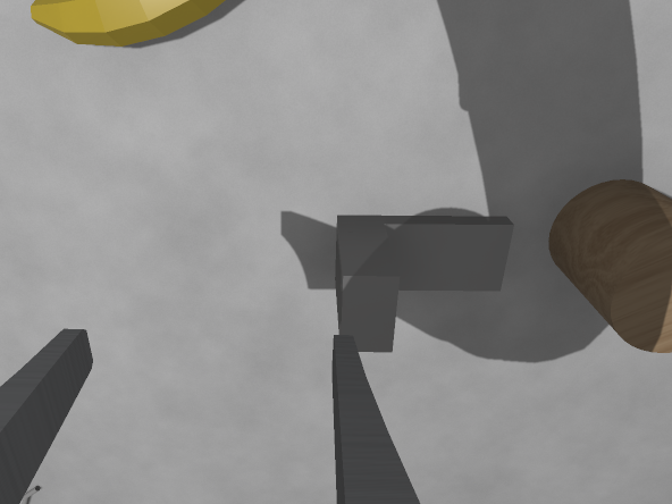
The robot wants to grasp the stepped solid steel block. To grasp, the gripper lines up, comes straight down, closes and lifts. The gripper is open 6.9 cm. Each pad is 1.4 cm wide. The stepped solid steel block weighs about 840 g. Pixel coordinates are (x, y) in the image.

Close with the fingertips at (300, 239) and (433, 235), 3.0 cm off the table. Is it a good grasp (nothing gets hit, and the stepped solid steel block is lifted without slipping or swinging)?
Yes.
